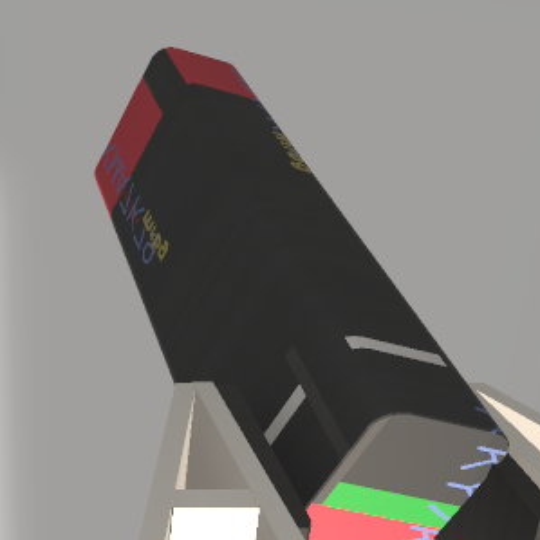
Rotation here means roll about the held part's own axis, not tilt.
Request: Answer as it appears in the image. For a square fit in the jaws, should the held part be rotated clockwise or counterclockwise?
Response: Counterclockwise
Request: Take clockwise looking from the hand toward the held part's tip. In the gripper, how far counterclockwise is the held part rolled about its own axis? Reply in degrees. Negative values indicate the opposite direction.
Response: -18
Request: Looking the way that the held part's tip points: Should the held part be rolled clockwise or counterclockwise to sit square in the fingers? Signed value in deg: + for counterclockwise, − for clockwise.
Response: 18
